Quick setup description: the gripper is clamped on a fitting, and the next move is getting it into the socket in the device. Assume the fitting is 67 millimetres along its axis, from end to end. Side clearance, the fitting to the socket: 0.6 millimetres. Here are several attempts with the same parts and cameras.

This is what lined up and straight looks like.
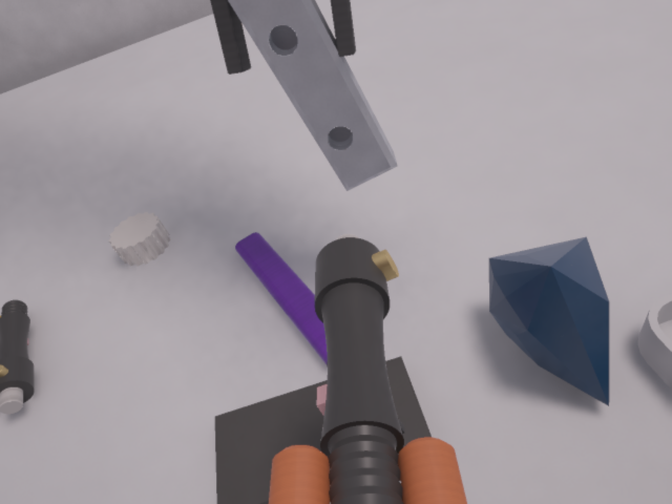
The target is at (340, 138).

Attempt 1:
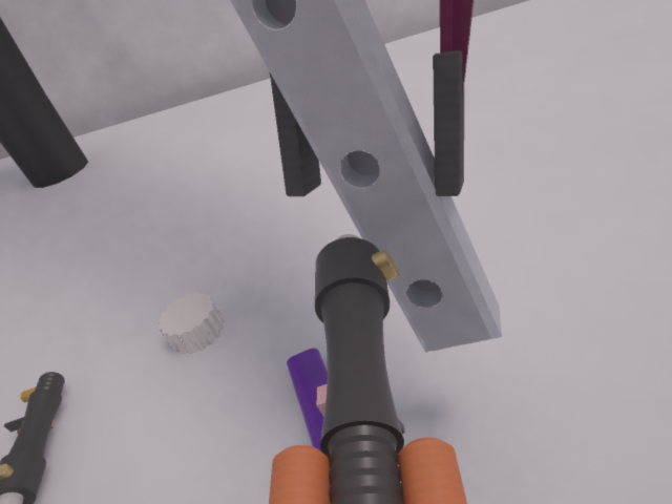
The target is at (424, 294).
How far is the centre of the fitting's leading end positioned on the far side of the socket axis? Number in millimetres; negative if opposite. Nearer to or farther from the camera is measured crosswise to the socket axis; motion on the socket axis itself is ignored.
-11.0
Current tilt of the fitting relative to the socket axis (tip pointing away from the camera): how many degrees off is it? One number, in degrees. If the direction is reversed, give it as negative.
-1
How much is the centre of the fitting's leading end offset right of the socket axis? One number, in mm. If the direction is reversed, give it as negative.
-22.6
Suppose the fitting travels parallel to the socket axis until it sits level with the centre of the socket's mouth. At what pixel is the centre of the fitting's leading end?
(350, 241)

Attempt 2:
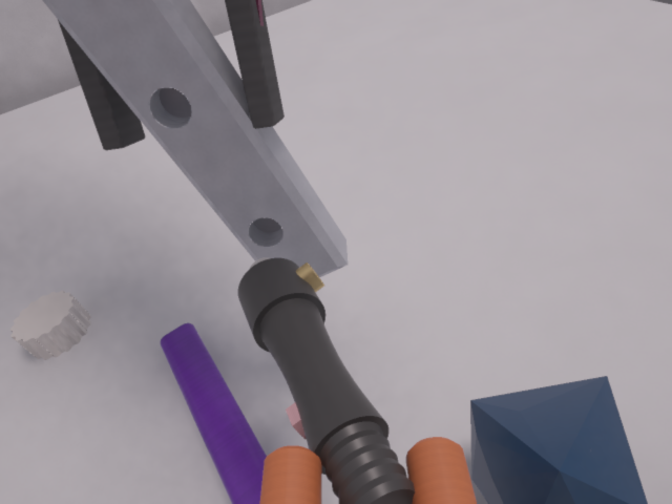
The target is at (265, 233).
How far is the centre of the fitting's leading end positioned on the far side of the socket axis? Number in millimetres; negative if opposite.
3.4
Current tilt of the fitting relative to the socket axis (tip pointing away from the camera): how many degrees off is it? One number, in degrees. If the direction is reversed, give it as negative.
7
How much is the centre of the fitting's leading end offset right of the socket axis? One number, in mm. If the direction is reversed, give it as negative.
1.3
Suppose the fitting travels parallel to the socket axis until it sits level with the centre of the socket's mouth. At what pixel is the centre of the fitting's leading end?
(268, 244)

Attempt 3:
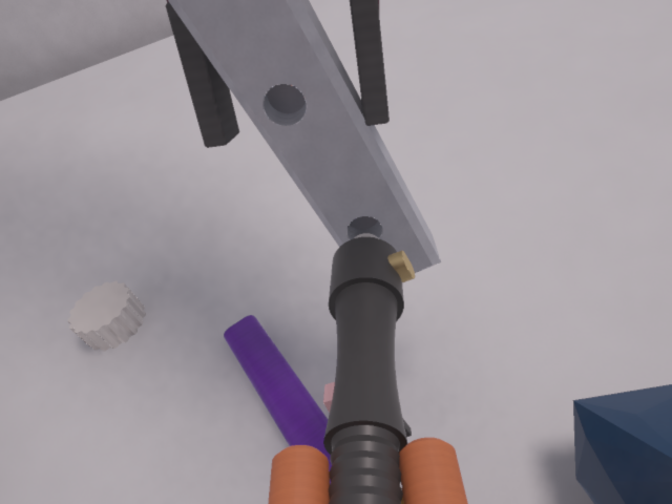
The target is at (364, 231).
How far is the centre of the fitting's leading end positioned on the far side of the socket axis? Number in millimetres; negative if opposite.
0.5
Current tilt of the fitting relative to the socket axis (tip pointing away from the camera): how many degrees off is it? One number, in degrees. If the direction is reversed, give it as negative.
1
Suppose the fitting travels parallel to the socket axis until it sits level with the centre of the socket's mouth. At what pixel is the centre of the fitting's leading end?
(364, 233)

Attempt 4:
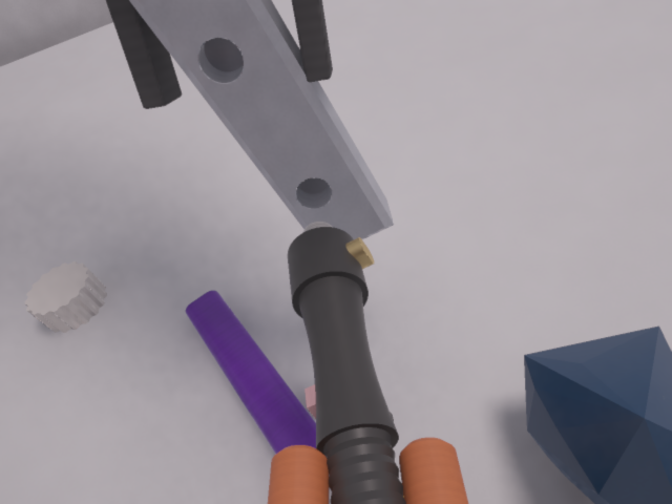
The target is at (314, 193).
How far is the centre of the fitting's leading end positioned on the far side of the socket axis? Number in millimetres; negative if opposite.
4.5
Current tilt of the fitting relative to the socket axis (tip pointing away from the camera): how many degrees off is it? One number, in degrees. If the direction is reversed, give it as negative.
-3
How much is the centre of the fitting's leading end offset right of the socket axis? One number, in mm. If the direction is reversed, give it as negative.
0.5
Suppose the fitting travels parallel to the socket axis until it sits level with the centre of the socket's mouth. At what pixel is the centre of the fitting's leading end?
(316, 208)

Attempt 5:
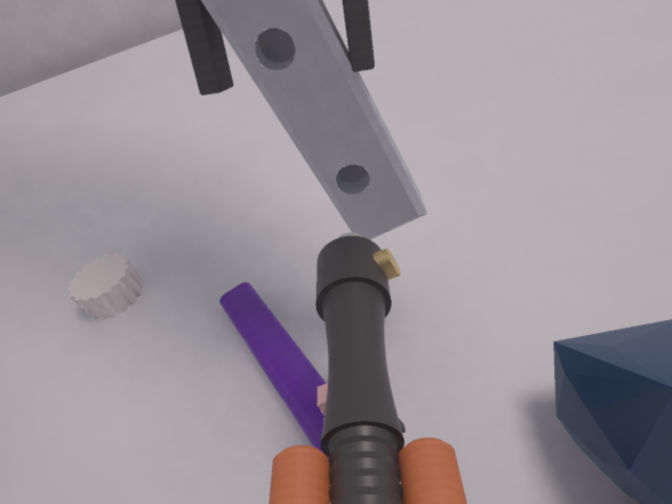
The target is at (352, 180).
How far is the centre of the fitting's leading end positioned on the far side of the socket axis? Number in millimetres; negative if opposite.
8.5
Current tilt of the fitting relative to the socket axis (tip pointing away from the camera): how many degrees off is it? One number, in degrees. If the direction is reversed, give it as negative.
-1
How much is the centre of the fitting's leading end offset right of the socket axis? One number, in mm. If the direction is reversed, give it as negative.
-2.4
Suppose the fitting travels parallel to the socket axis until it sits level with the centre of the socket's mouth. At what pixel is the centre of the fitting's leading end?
(346, 206)

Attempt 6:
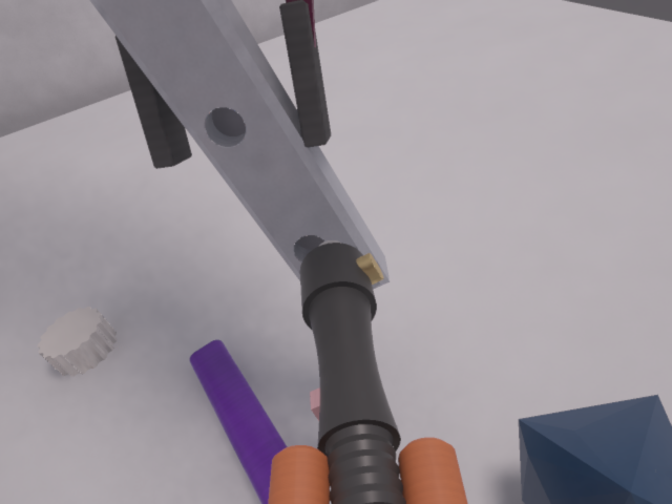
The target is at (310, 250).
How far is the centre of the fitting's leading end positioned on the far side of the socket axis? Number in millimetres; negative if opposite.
-3.3
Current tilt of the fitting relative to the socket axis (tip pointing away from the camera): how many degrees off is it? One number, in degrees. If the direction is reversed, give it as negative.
-2
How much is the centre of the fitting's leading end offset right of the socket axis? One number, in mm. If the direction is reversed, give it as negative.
5.5
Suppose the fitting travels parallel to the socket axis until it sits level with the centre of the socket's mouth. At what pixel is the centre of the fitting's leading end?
(331, 240)

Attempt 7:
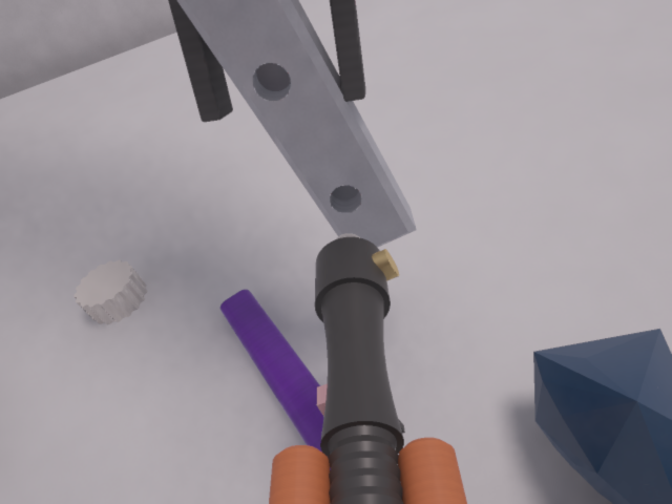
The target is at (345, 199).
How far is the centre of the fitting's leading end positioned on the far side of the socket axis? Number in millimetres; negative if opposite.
0.3
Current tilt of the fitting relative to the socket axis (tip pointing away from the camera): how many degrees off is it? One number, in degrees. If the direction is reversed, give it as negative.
0
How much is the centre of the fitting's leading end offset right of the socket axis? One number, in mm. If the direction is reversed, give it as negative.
-0.2
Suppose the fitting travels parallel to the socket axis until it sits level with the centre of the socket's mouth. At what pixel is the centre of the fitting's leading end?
(345, 200)
